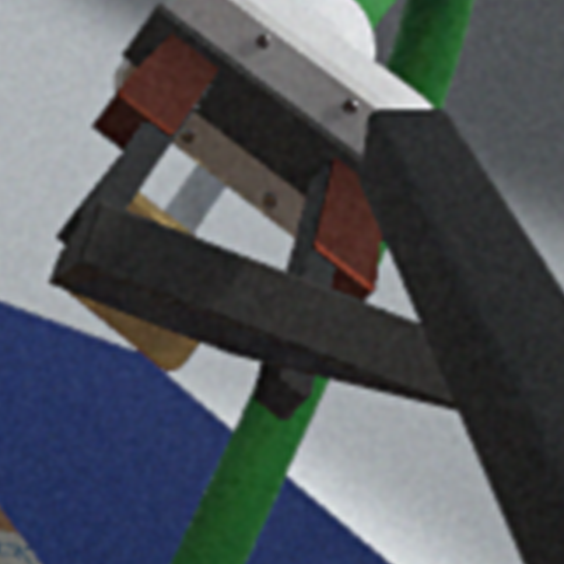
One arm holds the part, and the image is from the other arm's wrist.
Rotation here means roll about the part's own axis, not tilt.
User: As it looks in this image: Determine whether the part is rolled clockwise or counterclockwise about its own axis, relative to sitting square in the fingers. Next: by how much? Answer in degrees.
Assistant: counterclockwise, 17°

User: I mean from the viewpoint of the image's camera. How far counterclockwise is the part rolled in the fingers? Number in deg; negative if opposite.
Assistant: 17
